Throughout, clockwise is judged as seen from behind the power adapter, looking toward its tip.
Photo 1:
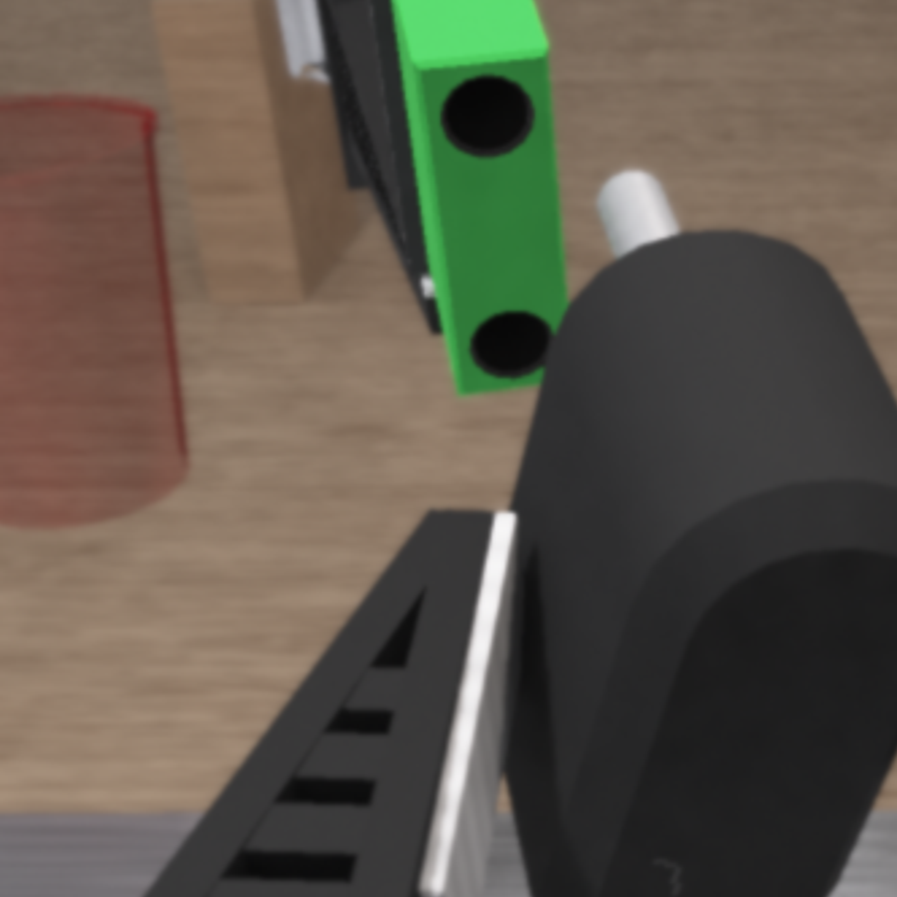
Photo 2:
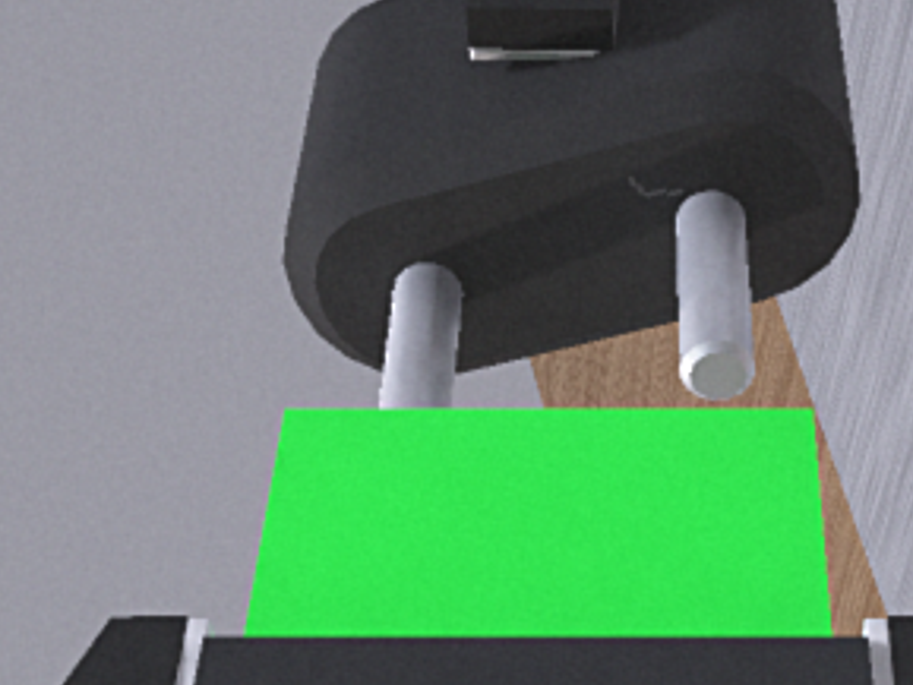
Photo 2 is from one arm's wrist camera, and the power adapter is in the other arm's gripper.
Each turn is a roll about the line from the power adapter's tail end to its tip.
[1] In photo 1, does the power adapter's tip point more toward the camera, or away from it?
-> Away
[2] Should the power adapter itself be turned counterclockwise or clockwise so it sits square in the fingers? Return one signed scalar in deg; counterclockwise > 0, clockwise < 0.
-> +16
